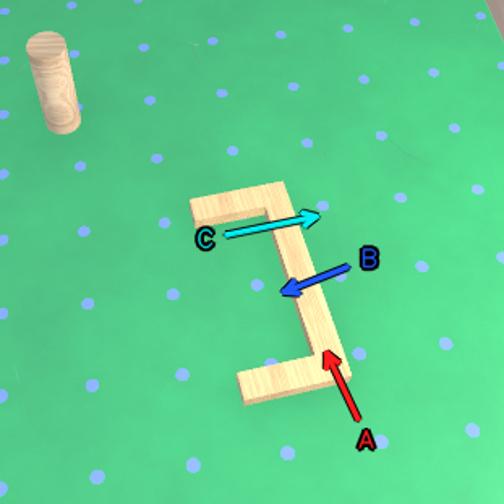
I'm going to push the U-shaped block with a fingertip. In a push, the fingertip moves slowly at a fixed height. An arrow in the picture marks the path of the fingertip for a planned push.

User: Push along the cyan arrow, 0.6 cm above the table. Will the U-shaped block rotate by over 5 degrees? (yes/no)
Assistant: yes

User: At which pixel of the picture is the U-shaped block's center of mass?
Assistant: (281, 281)

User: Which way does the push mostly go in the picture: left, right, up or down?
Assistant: right
